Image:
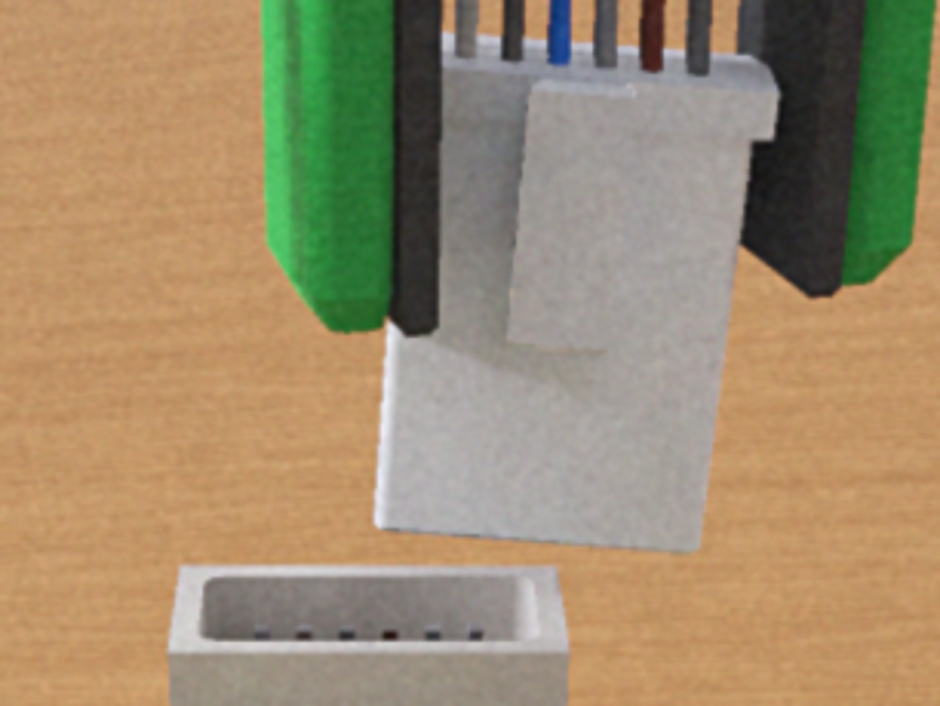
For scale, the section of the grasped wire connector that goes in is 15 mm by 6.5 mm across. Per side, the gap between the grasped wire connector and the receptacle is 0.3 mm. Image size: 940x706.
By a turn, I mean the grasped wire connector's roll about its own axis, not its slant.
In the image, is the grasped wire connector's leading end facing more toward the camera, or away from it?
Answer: Away
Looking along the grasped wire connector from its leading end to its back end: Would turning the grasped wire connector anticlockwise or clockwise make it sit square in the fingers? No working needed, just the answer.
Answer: Clockwise
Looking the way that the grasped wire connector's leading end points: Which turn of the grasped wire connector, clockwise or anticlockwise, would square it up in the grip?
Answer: Anticlockwise
